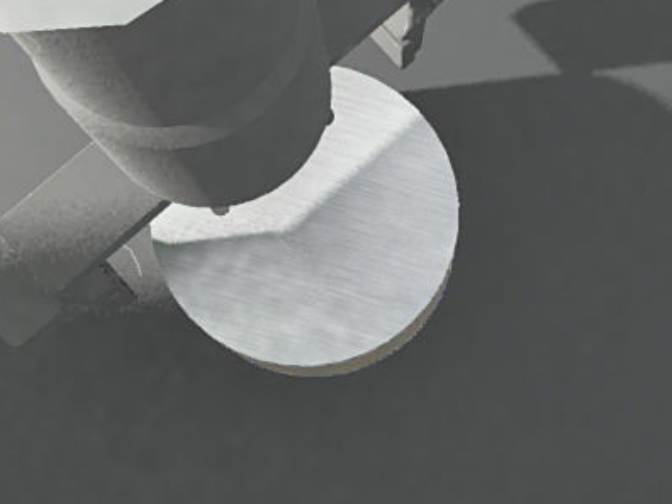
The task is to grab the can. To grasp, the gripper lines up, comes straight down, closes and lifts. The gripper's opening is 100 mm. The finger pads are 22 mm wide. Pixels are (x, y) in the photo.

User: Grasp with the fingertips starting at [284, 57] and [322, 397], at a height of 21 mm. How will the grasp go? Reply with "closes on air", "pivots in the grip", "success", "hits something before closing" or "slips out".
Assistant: success
